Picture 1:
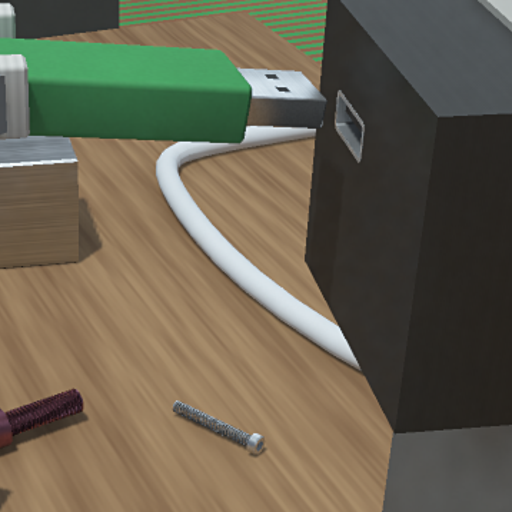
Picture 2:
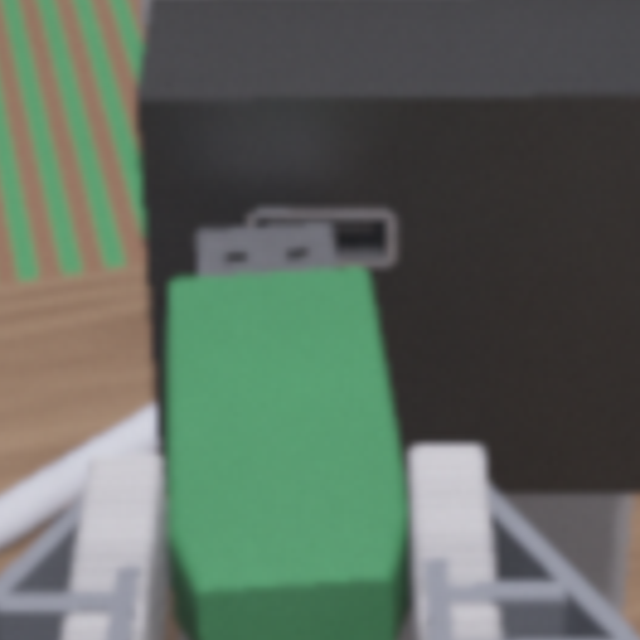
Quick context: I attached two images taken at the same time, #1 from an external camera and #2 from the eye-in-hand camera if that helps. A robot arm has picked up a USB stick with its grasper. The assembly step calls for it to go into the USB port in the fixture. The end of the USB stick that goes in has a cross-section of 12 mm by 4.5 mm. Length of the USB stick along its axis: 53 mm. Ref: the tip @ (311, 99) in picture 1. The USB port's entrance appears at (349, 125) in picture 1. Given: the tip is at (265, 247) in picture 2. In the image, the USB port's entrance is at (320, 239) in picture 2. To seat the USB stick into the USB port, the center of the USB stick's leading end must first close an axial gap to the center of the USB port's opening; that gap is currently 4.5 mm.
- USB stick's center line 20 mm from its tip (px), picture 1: (179, 93)
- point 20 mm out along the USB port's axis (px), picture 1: (212, 132)
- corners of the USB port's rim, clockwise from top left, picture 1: (339, 93), (363, 127), (359, 159), (336, 124)
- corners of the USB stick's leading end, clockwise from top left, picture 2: (196, 229), (331, 221), (333, 265), (200, 274)
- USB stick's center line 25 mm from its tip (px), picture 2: (277, 396)
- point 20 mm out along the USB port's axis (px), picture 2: (320, 376)
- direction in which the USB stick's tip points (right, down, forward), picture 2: [-0.06, -0.37, 0.93]
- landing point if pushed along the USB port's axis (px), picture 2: (266, 219)
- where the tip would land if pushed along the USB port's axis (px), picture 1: (341, 98)
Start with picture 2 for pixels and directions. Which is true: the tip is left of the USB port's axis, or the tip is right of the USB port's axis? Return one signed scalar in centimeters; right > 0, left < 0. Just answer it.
-0.50
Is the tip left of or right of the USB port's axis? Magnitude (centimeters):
0.50 cm left
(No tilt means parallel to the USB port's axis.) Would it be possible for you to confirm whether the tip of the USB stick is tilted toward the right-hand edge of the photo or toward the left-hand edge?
It is tilted toward the left-hand edge.
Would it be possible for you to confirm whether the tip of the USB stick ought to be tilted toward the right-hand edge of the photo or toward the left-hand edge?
It ought to be tilted toward the right-hand edge.
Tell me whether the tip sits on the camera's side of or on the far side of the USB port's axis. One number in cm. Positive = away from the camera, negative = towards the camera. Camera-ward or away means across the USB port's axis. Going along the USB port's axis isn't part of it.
-0.20
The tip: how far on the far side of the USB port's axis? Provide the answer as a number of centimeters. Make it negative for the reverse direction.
-0.20
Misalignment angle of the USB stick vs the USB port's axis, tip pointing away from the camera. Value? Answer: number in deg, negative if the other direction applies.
+7
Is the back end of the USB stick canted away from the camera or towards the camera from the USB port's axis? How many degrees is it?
7 deg towards
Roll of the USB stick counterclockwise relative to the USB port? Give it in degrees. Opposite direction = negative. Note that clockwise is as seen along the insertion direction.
+1
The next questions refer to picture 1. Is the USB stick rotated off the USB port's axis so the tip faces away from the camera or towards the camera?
away
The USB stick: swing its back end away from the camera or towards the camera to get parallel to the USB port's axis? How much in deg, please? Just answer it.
6 deg away
